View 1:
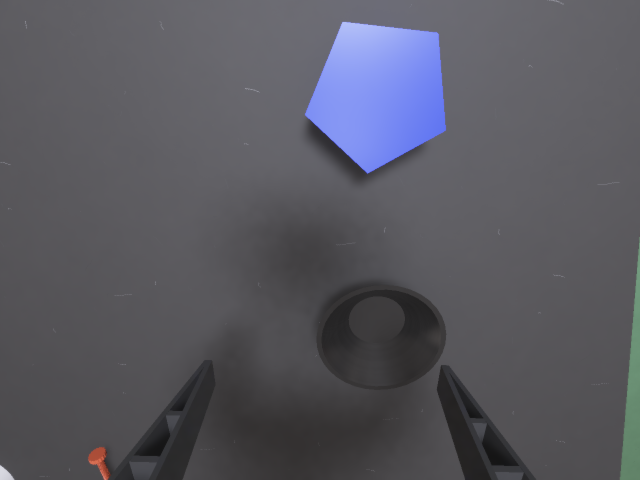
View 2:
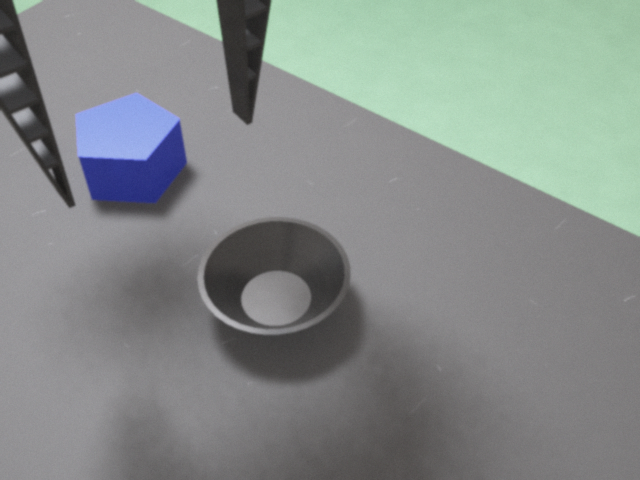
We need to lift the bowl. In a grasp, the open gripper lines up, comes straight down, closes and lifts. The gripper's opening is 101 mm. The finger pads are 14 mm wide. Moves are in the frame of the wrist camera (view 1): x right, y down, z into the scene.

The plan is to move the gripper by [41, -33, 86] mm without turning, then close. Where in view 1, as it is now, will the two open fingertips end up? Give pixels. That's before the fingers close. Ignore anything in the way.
[310, 279] and [458, 281]

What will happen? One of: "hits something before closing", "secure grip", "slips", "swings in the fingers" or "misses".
slips
